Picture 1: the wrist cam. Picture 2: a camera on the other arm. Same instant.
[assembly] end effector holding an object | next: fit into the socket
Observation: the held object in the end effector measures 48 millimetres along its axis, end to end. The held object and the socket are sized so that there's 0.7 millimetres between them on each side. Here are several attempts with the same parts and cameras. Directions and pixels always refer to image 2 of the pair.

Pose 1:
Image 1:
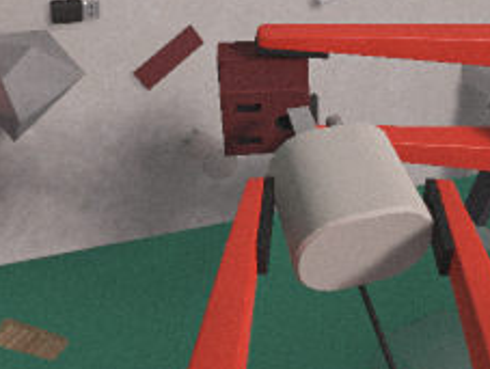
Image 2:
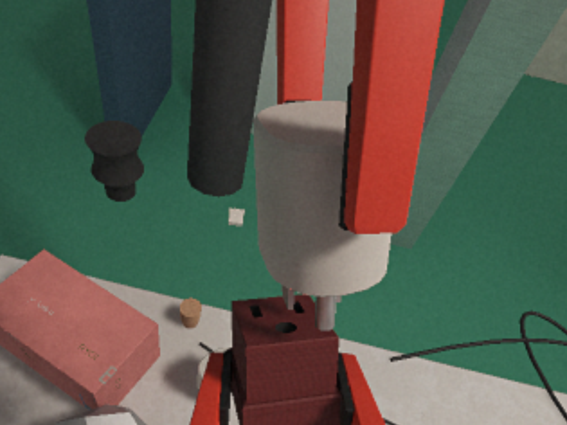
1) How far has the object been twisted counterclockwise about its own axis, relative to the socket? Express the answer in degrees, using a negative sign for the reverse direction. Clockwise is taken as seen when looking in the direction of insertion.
0.0
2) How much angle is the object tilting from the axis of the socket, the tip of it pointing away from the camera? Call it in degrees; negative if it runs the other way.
10.0
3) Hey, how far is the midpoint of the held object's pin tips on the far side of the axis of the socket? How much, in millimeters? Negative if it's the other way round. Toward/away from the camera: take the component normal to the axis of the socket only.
-12
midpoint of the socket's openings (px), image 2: (281, 317)
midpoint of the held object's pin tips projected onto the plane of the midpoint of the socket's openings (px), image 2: (315, 340)

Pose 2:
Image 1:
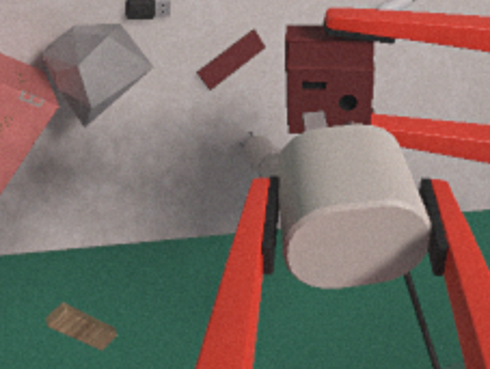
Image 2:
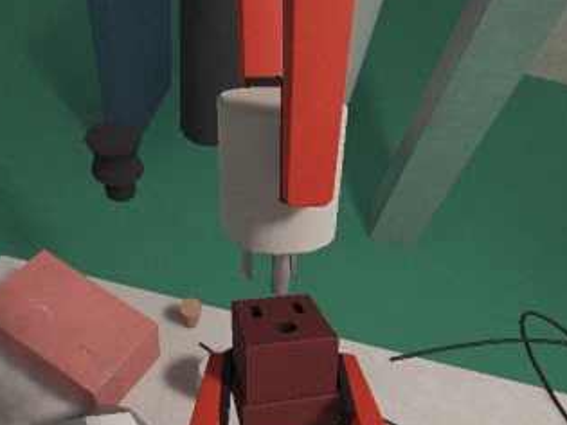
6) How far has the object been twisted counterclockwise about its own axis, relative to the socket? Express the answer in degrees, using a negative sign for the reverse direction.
2.9
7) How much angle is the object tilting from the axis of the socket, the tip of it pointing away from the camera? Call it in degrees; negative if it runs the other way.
6.6
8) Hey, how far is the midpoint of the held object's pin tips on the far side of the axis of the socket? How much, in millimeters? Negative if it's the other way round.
-1
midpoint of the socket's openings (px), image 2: (281, 317)
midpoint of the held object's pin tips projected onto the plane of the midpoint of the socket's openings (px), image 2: (273, 318)

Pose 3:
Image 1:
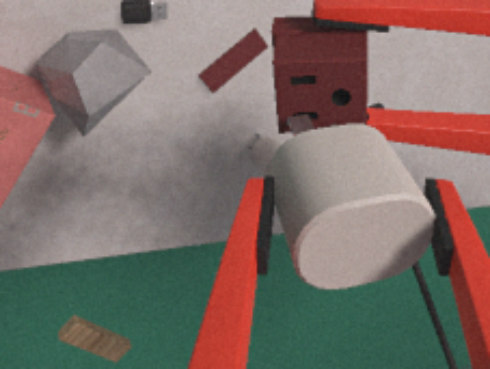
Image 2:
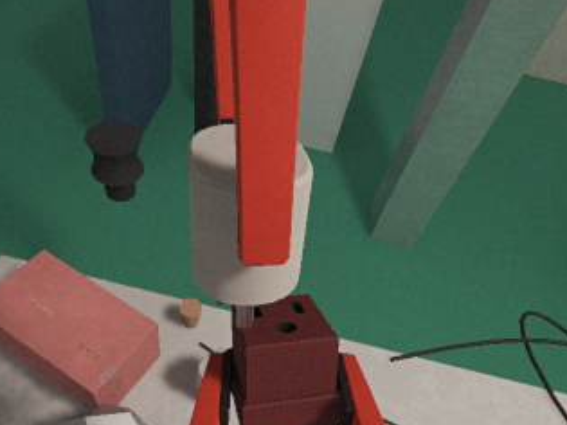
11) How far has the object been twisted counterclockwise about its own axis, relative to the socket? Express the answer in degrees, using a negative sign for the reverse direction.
-3.0
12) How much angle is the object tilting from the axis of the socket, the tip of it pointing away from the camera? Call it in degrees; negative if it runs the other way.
15.2
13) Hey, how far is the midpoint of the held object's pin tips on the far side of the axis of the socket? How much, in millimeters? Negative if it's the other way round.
1
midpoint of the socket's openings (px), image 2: (281, 317)
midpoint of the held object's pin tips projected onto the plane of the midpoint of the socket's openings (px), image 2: (242, 316)

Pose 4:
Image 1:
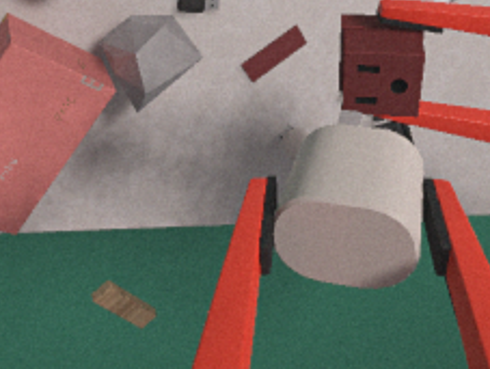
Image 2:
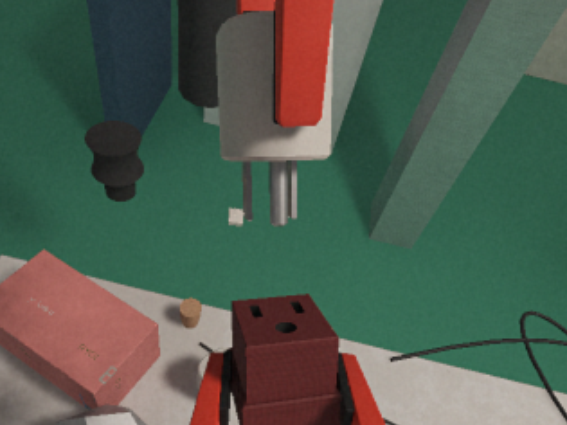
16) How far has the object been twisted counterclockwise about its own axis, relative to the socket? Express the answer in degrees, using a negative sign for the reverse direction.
0.0
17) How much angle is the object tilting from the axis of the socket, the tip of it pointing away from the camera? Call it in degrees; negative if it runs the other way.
-7.7
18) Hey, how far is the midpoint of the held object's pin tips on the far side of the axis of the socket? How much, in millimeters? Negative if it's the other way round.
5
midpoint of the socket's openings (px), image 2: (281, 317)
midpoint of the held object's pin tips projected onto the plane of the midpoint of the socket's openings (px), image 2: (273, 308)
